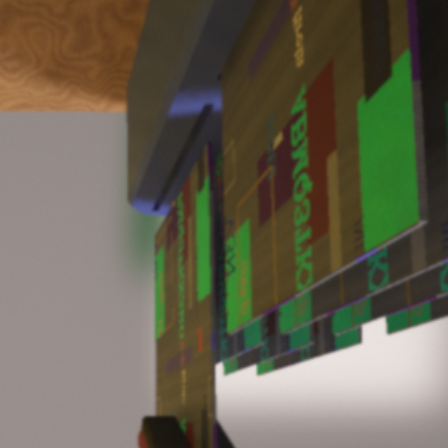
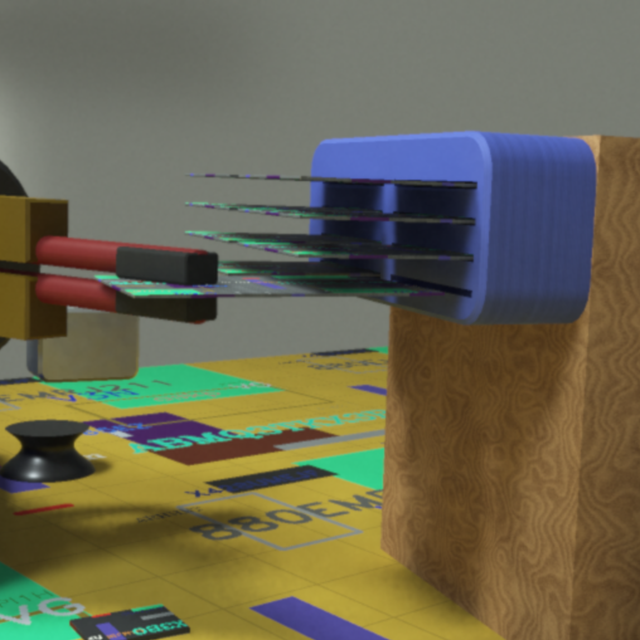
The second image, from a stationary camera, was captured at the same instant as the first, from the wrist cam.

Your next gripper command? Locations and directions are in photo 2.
It's lined up and straight, so slide it straight in.
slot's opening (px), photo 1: (177,167)
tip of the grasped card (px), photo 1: (177,197)
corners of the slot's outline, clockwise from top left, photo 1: (204,104), (214,104), (158,210), (151,210)
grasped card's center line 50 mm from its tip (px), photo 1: (180,387)
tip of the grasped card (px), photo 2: (403,285)
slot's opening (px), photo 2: (428,285)
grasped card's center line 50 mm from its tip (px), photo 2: (242,285)
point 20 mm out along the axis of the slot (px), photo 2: (367,285)
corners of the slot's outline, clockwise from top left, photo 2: (390,274), (471,290), (471,298), (390,280)
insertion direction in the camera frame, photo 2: [0.91, -0.02, 0.42]
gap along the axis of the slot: 8.1 mm
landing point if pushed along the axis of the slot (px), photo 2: (428,285)
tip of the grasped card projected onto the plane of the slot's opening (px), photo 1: (177,167)
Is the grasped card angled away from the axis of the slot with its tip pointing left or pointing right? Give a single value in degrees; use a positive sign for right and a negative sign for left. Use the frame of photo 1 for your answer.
0
